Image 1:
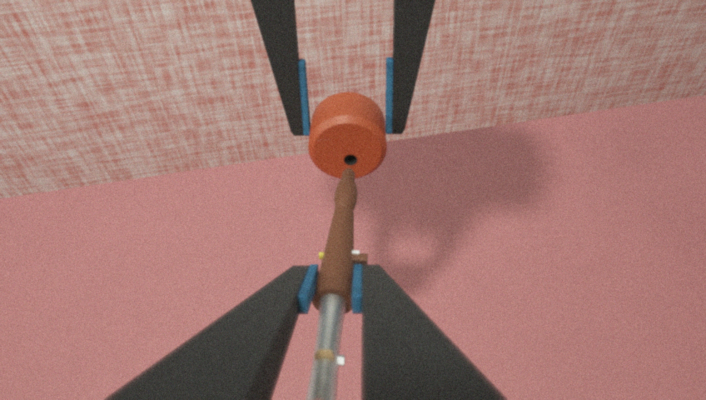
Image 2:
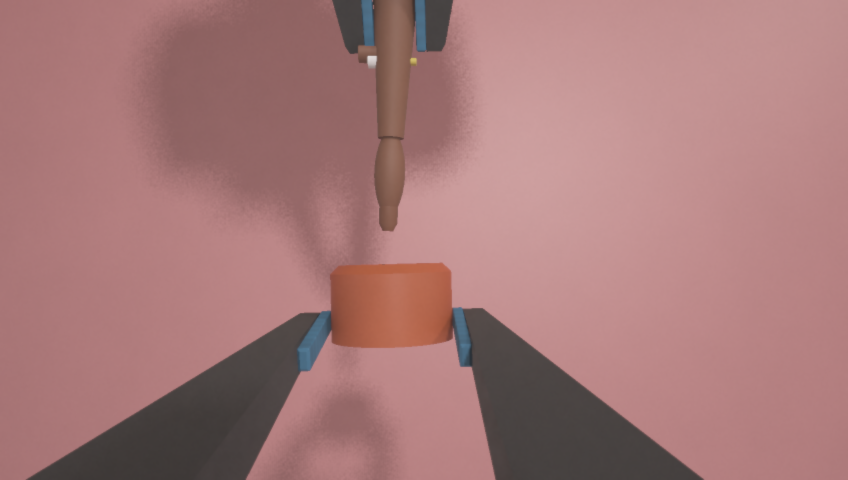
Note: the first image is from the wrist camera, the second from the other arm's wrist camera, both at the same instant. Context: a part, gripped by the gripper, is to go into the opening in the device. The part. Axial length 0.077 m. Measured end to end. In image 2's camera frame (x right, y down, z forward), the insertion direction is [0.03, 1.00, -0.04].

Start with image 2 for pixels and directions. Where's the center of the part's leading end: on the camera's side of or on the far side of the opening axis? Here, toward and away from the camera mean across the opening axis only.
Camera's side

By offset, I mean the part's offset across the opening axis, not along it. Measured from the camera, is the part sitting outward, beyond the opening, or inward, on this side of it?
Inward

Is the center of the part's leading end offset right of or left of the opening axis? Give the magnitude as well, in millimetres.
Right, 0.3 mm

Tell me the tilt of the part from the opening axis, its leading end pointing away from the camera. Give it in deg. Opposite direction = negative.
2.4

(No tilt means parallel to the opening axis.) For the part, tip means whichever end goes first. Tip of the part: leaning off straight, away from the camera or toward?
Away

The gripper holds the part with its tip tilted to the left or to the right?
The tip is tilted to the left.

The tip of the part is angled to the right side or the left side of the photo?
It is angled to the left side.
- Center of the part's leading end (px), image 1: (349, 170)
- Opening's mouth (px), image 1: (350, 159)
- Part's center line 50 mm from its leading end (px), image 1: (333, 295)
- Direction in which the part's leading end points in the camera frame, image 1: [0.07, -0.64, 0.76]
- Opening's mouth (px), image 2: (387, 264)
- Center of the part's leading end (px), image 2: (387, 231)
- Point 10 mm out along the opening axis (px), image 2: (386, 218)
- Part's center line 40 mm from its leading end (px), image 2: (393, 48)
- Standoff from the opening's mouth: 7.2 mm
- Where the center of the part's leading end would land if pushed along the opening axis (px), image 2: (388, 264)
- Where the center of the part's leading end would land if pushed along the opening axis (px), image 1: (349, 157)

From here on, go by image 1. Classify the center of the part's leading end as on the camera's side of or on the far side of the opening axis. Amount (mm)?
Camera's side, 1.2 mm

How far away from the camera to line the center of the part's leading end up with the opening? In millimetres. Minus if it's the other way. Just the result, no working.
1.2
